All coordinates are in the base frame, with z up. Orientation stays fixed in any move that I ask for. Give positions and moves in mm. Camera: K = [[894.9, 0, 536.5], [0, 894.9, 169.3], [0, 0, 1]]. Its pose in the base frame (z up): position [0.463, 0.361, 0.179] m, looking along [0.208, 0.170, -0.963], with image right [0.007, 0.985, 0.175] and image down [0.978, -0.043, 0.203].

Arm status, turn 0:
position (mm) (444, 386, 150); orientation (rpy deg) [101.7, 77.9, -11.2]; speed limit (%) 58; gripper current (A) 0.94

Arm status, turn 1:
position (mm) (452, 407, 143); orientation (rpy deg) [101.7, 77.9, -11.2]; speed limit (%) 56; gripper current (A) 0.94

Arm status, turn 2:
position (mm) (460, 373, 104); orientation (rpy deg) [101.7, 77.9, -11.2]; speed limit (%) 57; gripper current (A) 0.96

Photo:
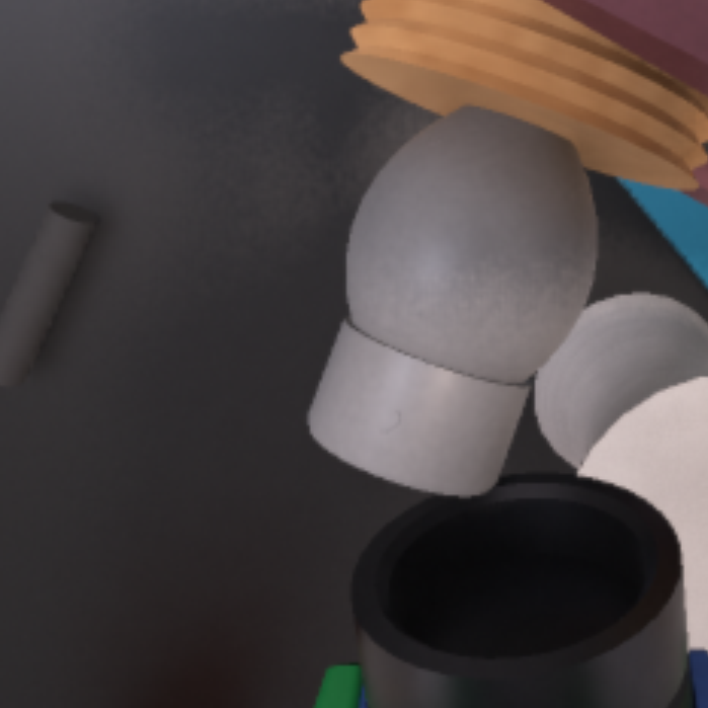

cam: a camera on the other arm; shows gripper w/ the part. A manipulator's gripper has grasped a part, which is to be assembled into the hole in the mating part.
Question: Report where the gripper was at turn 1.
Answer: (452, 407, 143)
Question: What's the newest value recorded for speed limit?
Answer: 57%
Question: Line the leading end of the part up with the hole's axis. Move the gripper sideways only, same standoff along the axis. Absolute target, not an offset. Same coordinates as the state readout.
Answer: (459, 380, 115)
